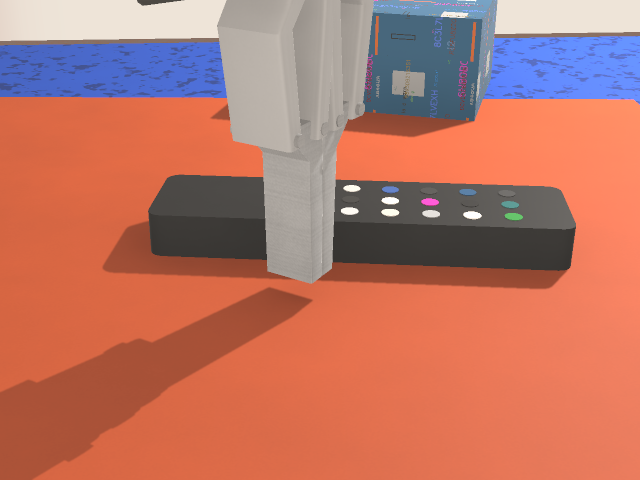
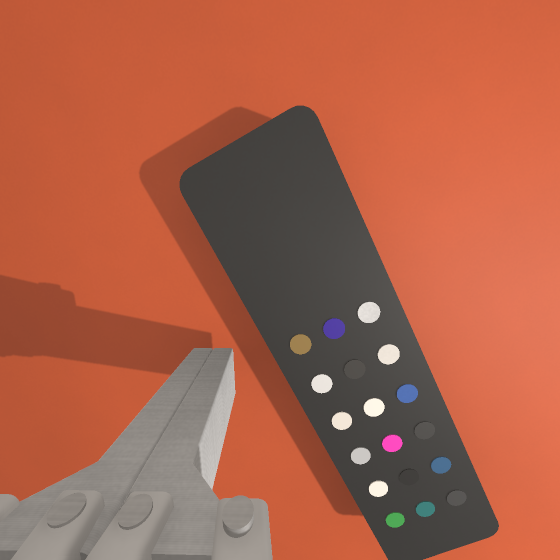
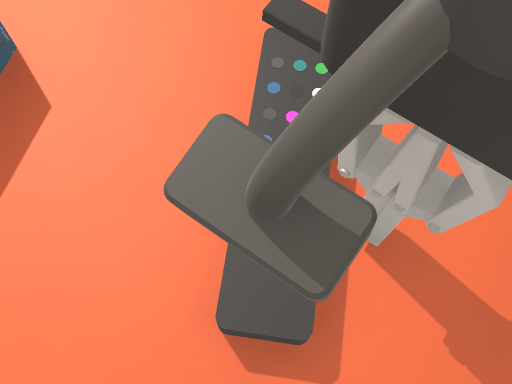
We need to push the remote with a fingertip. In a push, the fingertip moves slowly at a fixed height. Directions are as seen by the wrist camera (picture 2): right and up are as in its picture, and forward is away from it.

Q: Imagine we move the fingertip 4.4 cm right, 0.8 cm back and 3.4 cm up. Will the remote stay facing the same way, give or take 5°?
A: No

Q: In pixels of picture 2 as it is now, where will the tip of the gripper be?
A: (335, 280)

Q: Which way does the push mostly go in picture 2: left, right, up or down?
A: right

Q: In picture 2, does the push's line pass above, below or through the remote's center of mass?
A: Above it

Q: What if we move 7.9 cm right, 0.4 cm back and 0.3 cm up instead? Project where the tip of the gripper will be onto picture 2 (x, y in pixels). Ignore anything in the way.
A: (432, 367)
